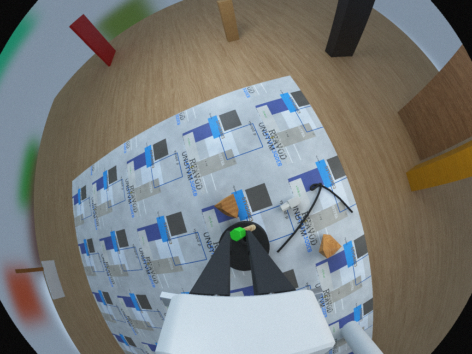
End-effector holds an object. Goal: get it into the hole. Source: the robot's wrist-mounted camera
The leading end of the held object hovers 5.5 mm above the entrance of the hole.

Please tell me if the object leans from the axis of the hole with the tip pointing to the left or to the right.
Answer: Right
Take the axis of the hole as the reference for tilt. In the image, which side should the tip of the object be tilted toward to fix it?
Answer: Left
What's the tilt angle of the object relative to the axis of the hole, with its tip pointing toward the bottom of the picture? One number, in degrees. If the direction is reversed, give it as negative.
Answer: -1
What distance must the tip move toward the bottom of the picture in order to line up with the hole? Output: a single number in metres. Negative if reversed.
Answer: 0.019
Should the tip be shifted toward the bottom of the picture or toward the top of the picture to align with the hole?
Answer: Down
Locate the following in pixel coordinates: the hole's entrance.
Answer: (245, 239)
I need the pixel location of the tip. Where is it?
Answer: (252, 227)
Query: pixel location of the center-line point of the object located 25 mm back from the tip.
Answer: (248, 229)
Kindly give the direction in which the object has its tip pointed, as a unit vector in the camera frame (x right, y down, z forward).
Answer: [0.36, 0.17, 0.92]
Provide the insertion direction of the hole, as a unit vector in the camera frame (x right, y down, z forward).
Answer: [0.15, 0.20, 0.97]
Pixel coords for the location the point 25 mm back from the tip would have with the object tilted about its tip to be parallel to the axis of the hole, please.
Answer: (252, 229)
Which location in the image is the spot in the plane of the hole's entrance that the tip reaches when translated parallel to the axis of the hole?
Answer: (253, 227)
